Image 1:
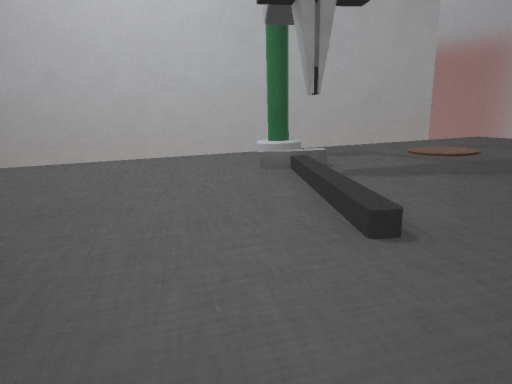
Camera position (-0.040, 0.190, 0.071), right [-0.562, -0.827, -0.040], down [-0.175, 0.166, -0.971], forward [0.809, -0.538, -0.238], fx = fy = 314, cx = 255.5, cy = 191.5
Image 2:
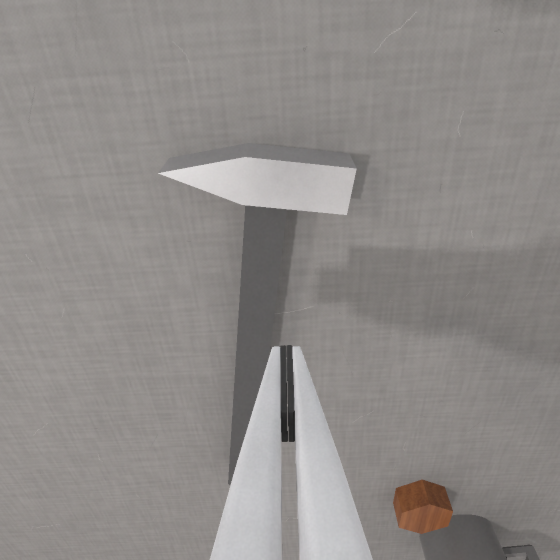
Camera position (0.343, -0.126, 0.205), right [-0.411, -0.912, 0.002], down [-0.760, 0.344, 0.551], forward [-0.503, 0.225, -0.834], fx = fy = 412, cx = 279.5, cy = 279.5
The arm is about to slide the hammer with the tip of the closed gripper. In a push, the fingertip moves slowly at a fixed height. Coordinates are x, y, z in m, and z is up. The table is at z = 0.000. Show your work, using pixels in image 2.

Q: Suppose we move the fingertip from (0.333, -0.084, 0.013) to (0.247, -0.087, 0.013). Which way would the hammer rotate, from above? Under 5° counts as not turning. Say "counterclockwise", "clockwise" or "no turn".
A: Center of mass: (270, 216)
Path: (197, 82) to (286, 244)
Looking along the push, its line passes 0.001 m left of the center of mass.
That leaves almost no lever to turn it.
Answer: no turn
